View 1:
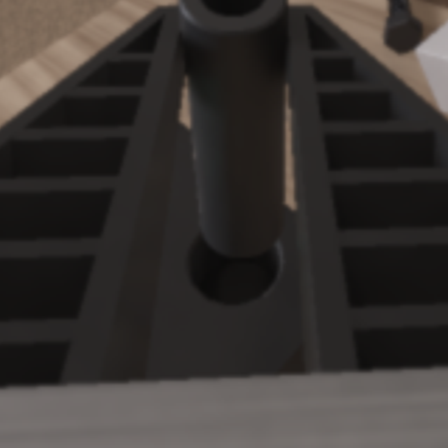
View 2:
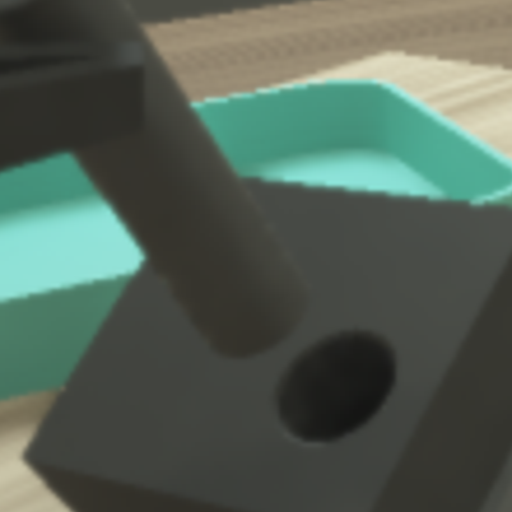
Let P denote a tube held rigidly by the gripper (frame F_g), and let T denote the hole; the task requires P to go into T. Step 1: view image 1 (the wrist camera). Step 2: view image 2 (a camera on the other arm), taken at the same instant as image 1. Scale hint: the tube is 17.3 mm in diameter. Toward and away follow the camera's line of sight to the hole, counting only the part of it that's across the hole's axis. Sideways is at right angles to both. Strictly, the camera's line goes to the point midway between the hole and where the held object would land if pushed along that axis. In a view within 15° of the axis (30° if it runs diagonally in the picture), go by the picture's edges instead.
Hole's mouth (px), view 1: [234, 261]
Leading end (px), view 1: [242, 220]
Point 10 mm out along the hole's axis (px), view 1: [233, 240]
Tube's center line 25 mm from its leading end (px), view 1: [240, 153]
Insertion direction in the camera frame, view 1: [-0.08, 0.63, 0.78]
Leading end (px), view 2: [256, 311]
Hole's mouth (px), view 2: [334, 385]
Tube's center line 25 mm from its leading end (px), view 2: [179, 199]
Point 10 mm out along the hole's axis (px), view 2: [305, 347]
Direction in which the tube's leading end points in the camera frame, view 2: [0.27, 0.56, 0.78]
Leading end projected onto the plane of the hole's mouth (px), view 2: [325, 401]
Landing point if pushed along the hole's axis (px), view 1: [244, 269]
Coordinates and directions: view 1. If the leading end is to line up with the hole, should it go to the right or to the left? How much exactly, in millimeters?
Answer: 2.1 mm left
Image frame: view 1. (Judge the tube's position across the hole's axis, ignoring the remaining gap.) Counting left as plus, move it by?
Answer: 2.1 mm
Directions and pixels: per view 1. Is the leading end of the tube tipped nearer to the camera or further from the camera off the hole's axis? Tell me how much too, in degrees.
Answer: 2° nearer
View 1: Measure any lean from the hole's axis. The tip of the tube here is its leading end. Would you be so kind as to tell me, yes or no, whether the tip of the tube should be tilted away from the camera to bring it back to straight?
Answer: Yes
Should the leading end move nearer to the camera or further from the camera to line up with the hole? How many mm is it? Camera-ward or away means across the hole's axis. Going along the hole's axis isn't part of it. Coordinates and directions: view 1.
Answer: 2.1 mm further
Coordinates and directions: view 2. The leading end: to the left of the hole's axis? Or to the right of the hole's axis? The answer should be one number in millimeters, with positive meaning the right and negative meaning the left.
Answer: -2.5
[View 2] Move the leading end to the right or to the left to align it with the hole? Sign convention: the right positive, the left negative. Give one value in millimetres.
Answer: 2.5
